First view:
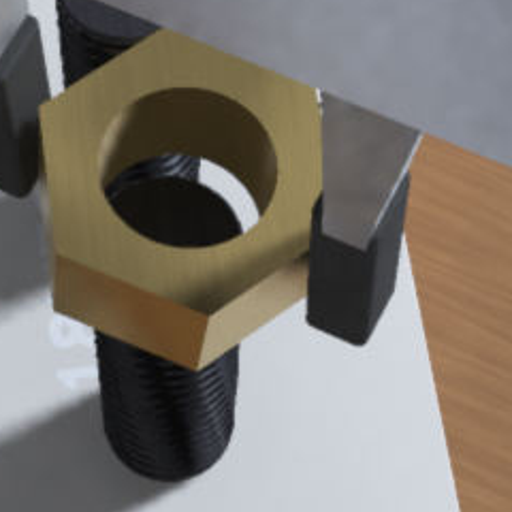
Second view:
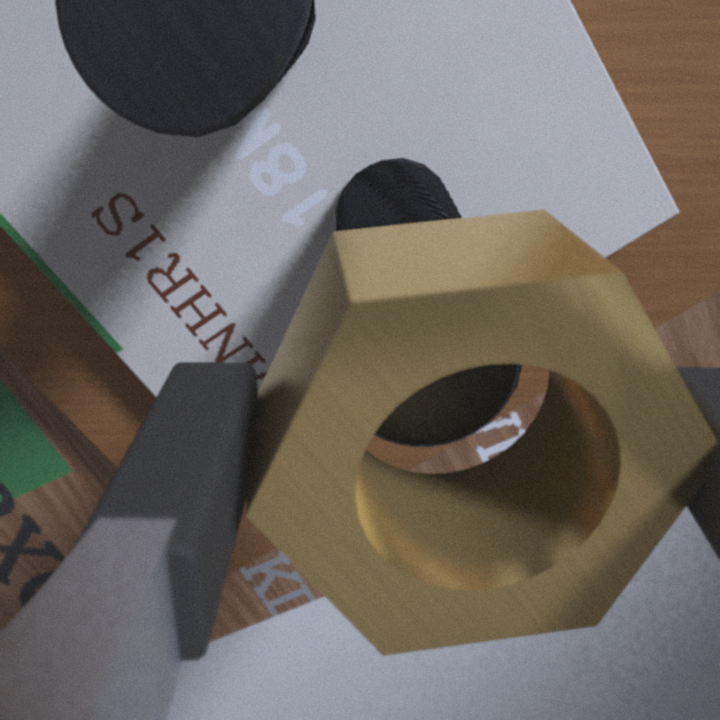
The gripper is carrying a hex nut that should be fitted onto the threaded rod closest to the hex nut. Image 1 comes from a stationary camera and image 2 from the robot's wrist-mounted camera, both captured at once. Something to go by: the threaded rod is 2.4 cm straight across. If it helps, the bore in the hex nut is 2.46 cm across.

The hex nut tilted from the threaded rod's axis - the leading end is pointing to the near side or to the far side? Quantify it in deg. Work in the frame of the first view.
far side, 3°
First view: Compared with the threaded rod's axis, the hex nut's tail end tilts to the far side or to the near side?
near side
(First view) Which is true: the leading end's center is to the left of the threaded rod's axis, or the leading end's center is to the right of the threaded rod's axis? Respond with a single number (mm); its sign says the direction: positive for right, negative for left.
2
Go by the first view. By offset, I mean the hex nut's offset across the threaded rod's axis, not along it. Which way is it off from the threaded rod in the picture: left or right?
Right
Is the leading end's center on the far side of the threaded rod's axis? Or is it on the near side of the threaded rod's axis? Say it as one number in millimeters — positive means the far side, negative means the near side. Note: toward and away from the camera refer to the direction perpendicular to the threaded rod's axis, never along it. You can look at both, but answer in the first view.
-1
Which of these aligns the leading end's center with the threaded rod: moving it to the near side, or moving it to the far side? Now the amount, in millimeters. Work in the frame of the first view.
far side, 1 mm
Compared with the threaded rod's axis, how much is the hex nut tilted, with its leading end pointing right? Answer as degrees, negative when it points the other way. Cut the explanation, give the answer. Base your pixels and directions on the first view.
-4
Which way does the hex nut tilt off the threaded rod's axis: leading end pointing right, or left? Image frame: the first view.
left
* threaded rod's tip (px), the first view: [166, 241]
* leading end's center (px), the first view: [176, 230]
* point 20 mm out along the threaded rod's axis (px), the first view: [164, 175]
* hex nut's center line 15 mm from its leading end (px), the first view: [184, 184]
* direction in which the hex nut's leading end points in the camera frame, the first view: [-0.03, 0.37, 0.93]
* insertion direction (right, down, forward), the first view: [0.05, 0.41, 0.91]
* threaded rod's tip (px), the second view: [426, 368]
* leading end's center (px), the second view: [444, 383]
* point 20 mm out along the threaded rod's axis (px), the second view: [445, 457]
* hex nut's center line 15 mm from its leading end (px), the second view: [475, 453]
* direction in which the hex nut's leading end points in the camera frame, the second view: [-0.10, -0.43, 0.90]
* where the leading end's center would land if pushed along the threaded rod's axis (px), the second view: [440, 366]
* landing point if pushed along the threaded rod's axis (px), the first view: [176, 244]
